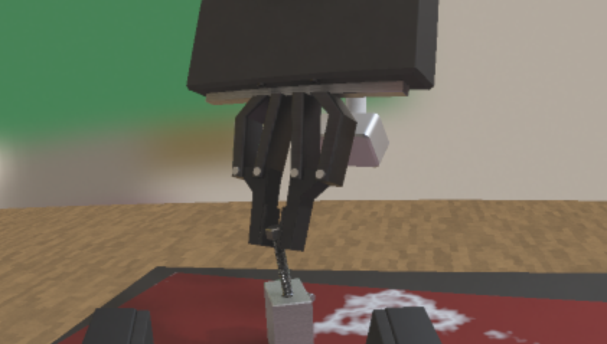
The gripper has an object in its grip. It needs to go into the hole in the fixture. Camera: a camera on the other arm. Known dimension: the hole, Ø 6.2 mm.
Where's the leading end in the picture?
(288, 294)
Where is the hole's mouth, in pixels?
(287, 295)
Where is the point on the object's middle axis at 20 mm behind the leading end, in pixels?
(281, 260)
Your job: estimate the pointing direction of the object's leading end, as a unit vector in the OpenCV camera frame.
[0.21, 0.94, 0.27]
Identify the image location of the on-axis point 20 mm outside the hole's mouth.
(284, 260)
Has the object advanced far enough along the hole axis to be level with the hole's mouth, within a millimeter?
Yes
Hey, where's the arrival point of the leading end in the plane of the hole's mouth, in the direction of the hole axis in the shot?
(288, 295)
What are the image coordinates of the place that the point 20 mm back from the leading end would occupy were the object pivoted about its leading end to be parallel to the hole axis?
(286, 259)
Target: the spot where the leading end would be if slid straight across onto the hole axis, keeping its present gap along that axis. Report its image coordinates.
(287, 294)
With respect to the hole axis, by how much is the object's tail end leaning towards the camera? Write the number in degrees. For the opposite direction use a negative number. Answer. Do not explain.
1
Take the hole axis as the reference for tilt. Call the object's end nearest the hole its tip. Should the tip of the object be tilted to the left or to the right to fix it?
The tip should be tilted to the left.
